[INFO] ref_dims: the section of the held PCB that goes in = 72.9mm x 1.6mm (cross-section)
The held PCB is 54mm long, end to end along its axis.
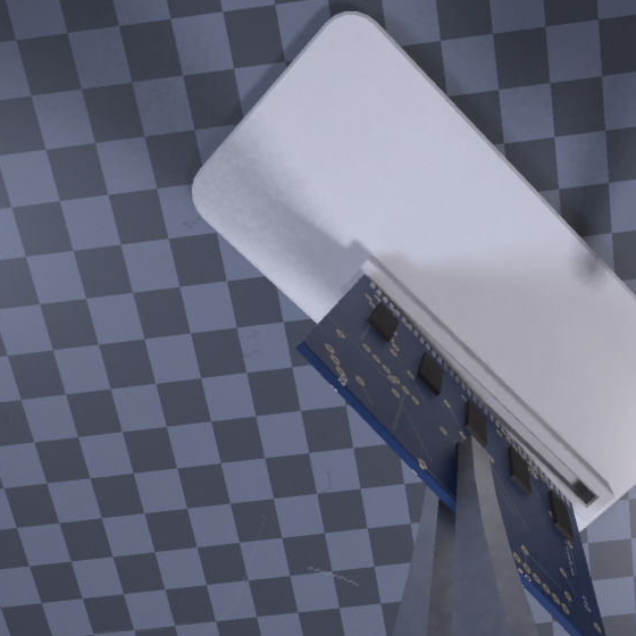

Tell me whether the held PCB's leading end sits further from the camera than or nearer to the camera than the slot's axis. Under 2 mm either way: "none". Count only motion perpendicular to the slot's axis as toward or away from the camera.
none
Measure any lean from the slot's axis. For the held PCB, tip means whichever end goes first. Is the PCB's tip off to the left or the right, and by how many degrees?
The right, 2°
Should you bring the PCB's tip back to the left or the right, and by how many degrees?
The left, 2°
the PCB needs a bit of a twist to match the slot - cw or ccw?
ccw
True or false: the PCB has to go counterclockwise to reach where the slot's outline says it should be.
True.
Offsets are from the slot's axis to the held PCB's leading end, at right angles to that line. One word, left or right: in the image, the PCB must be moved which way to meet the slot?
right
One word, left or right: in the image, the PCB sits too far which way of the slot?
left
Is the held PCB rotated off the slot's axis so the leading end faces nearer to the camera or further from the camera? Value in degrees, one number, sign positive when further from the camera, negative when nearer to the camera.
-2
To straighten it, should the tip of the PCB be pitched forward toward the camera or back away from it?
The tip should be pitched back away from the camera.
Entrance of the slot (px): (482, 397)
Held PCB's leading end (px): (470, 396)
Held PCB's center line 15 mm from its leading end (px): (469, 421)
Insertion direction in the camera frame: [0.00, -0.26, 0.97]
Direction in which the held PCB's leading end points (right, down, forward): [0.03, -0.30, 0.95]
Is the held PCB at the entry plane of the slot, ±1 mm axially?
Yes
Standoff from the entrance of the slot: 1 mm
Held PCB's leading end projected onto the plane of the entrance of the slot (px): (470, 395)
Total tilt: 3°
